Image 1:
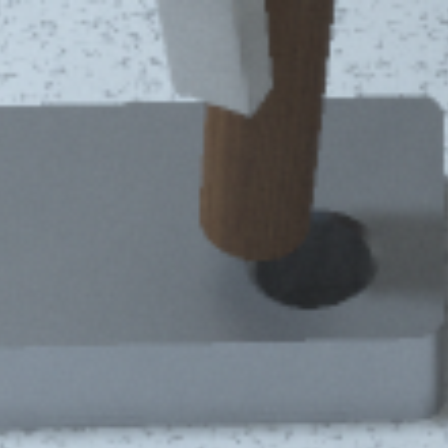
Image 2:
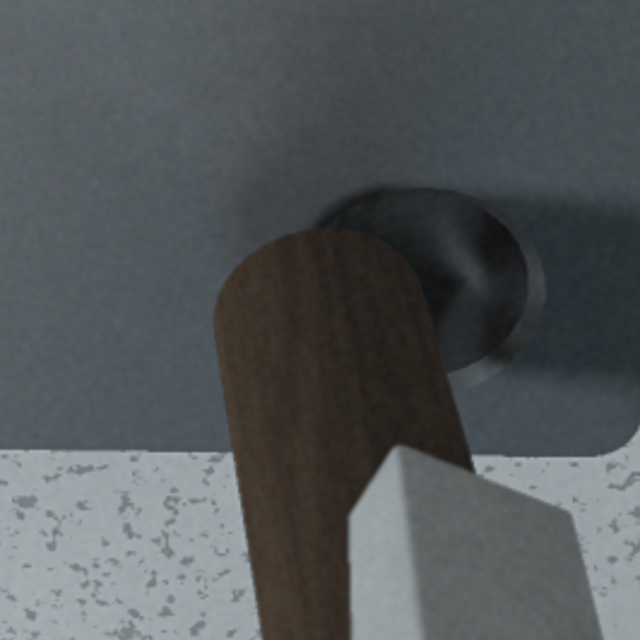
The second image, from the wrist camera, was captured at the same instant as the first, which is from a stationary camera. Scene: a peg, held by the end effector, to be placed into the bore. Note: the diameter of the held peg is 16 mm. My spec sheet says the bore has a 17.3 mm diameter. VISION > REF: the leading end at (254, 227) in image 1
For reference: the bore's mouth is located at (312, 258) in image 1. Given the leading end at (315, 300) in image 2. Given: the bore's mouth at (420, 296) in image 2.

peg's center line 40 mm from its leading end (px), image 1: (272, 16)
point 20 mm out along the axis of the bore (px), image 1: (304, 154)
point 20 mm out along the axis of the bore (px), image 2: (432, 452)
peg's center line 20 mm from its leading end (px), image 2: (354, 474)
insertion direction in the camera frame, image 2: [-0.02, -0.60, 0.80]
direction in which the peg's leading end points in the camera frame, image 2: [-0.16, -0.64, 0.75]
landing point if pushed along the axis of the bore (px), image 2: (315, 270)
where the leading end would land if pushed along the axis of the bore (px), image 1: (256, 249)
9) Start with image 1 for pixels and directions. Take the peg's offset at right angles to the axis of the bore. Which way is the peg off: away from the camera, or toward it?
away
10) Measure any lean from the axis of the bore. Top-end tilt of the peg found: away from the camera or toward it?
The top end is tilted 3.8° toward the camera.
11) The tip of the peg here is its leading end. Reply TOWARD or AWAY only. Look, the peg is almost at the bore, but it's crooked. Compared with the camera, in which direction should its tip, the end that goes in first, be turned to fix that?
TOWARD
